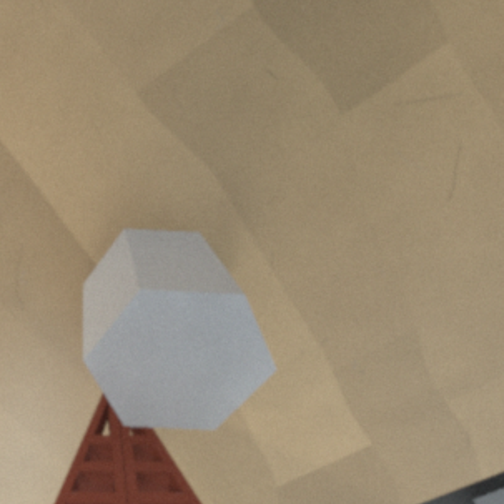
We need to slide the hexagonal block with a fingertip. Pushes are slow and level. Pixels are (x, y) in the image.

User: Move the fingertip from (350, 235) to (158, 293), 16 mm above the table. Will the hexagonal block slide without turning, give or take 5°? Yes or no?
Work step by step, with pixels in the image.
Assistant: In the image, it goes mostly left.
The center of mass is at (165, 320). Projected to the push's height, it's at (164, 316).
The push's line passes above the center of mass.
Pushing left, above the center of mass, turns it counterclockwise.
Answer: No
